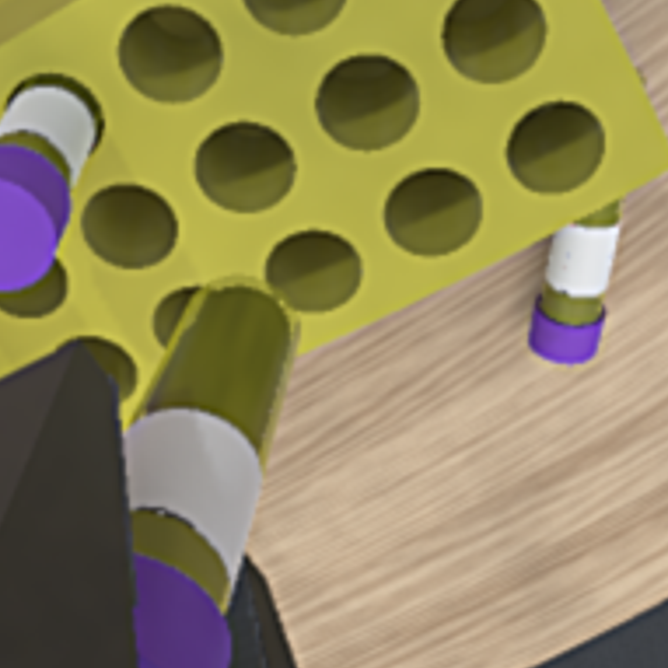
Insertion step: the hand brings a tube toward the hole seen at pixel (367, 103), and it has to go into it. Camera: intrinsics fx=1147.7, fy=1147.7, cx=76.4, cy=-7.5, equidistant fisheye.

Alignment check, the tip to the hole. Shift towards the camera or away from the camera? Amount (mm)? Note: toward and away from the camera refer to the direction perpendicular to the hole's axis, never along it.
Towards, 11 mm
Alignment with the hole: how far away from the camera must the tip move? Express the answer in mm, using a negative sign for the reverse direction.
-11
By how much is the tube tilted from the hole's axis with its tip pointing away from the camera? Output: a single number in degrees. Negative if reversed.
9
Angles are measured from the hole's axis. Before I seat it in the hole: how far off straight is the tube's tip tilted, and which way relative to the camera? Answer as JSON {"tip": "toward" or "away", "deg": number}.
{"tip": "away", "deg": 9}
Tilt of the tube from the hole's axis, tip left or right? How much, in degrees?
Right, 5 deg
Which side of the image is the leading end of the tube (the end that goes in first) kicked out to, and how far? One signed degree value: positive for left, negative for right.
-5°
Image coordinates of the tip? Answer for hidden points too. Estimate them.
(242, 326)
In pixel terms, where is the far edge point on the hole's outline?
(366, 151)
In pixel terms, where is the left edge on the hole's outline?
(315, 103)
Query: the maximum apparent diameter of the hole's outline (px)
105 px
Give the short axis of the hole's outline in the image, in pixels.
97 px
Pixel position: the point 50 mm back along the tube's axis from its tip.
(171, 512)
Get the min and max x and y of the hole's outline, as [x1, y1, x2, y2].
[315, 53, 420, 151]
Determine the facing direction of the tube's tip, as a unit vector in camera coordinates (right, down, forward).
[0.29, -0.15, 0.95]
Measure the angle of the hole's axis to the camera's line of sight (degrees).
23 deg
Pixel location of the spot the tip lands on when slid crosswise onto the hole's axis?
(382, 267)
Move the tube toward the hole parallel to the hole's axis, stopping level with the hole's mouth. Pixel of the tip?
(263, 153)
